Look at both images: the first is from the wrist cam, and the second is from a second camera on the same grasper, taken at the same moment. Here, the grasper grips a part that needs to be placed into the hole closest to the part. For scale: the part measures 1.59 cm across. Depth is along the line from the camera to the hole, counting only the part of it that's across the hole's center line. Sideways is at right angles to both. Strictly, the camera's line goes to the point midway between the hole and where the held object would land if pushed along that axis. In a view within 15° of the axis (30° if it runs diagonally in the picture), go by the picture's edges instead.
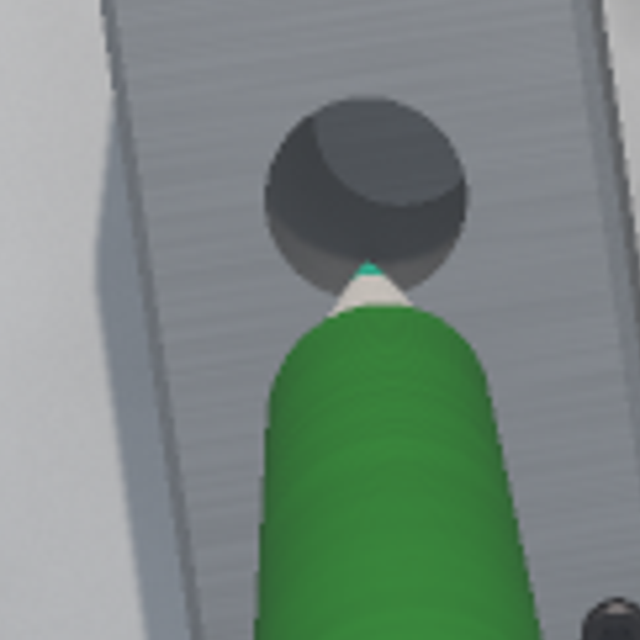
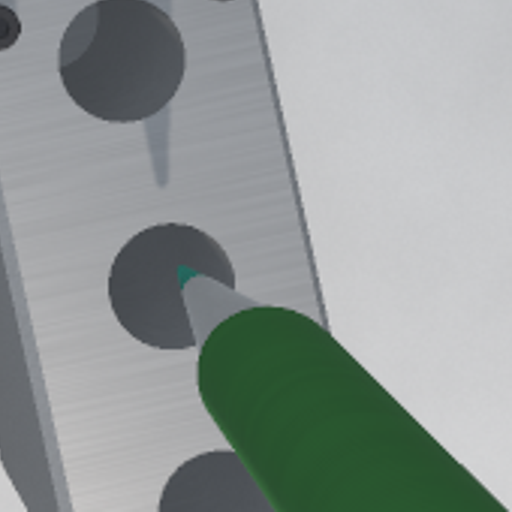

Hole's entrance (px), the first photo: (366, 198)
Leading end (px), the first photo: (368, 272)
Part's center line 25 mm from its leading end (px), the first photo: (376, 369)
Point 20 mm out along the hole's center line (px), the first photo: (339, 258)
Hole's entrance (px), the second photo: (171, 286)
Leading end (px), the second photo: (182, 271)
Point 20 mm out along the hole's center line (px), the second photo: (236, 346)
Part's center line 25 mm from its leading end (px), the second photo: (243, 343)
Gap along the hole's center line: 6.6 mm
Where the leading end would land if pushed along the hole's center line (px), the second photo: (163, 253)
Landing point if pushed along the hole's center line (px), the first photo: (376, 251)
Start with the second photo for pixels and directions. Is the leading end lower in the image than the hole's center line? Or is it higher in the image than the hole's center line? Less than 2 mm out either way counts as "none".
Higher
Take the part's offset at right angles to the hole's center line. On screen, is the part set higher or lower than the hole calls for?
higher
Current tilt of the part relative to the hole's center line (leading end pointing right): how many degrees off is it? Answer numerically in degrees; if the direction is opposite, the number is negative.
+7
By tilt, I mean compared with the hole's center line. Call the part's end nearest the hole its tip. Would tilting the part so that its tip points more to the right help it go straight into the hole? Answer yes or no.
no
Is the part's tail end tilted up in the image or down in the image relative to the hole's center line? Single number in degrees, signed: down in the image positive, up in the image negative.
-1
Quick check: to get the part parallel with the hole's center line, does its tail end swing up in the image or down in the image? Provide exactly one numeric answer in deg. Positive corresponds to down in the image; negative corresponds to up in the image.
+1
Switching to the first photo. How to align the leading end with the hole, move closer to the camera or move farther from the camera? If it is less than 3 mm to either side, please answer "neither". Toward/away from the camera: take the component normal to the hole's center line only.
Closer
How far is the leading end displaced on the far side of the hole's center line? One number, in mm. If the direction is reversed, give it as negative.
+4.0
